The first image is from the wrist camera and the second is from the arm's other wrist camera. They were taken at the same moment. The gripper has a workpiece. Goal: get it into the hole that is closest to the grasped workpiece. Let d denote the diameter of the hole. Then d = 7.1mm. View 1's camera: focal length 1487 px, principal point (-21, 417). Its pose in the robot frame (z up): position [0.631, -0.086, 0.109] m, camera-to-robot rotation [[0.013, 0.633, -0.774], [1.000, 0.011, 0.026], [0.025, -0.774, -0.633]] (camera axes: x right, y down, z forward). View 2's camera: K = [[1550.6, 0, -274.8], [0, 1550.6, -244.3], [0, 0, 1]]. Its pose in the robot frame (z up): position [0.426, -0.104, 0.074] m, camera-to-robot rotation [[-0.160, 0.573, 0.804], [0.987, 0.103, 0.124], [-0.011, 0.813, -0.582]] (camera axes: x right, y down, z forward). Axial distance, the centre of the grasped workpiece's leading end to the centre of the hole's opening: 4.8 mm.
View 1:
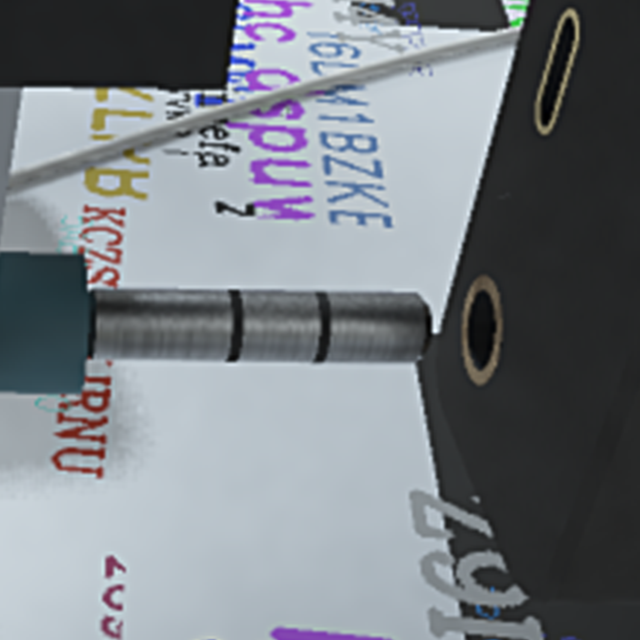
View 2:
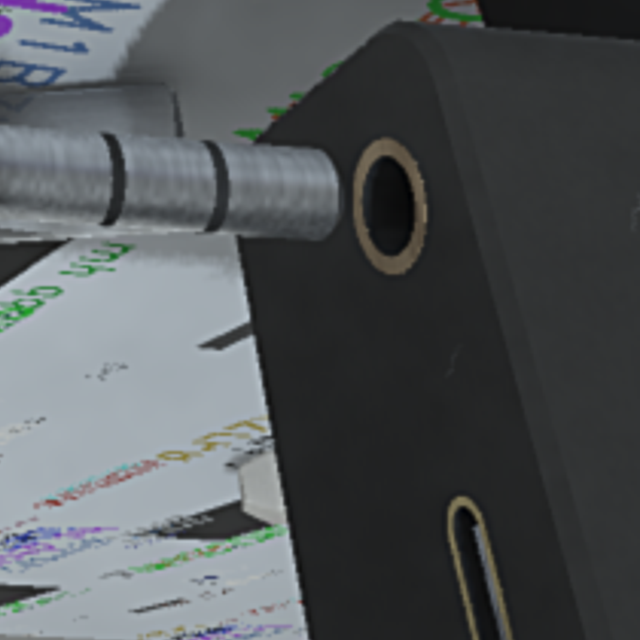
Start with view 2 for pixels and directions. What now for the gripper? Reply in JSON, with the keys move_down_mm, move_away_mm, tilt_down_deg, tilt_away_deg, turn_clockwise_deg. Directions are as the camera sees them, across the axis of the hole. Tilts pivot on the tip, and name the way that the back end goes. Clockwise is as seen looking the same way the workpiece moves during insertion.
{"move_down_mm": 0.4, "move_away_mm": 0.4, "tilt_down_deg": 0, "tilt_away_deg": 0, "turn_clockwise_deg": 0}
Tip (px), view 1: (424, 328)
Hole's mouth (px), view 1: (481, 330)
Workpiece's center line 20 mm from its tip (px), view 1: (196, 325)
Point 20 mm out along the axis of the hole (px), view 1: (253, 327)
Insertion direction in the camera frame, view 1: [1.00, 0.01, 0.03]
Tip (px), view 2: (328, 195)
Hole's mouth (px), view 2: (388, 205)
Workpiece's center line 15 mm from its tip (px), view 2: (128, 180)
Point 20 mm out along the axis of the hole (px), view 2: (124, 186)
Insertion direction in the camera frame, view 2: [0.99, 0.10, 0.12]
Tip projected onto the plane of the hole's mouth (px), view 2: (391, 199)
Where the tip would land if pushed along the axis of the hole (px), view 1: (479, 329)
